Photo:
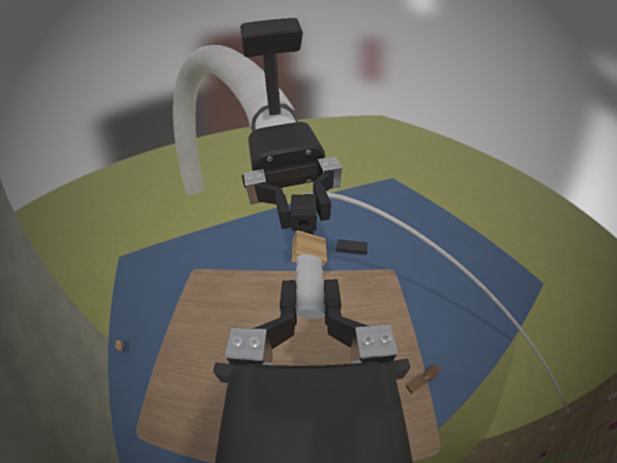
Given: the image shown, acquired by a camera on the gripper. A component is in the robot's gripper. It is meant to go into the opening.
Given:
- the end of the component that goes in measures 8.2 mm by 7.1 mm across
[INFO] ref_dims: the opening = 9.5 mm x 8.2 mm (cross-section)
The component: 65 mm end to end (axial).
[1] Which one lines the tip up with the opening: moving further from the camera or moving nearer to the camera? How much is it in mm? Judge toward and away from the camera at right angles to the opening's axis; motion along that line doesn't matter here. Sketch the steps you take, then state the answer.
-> Tip at (308, 233), opening at (303, 223)
Gap along the axis ≈ 8.6 mm
Pushed straight in, it lands at (308, 224)
Its miss has a component of 0.7 px further from the camera
Scale that way ≈ 0.86 px/mm
Offset = 0.7 / 0.86 = 0.8 mm
=> nearer, 0.8 mm

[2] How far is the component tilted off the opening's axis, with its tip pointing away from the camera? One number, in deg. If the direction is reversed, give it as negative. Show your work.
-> If it were straight, the component would be seen about 53° from end-on
It's seen about 43° from end-on
Its back end leans 53 - 43 = 10° nearer to the camera, so its tip points further from the camera
=> 10

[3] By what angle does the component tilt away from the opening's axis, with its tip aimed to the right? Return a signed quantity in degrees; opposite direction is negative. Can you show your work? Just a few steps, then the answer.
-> Tip at (308, 233)
50 mm back along its center line: (310, 292)
If it were straight, that would be at (308, 298)
The difference has a component of 1.2 px to the right
At about 1.68 px/mm, that's 1.2 / 1.68 = 0.7 mm
Its back end leans asin(0.7 / 50) = 1° that way, so its tip points to the left
=> -1

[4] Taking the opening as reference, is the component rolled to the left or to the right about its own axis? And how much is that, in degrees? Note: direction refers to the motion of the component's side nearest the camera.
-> Unclear from this view: somewhere between 14° right and 47° right. A closer look or another angle would help.

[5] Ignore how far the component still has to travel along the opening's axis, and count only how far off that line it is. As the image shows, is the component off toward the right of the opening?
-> Yes

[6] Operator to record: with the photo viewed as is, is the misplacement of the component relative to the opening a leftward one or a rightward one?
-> Rightward
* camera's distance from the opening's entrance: 17.8 cm
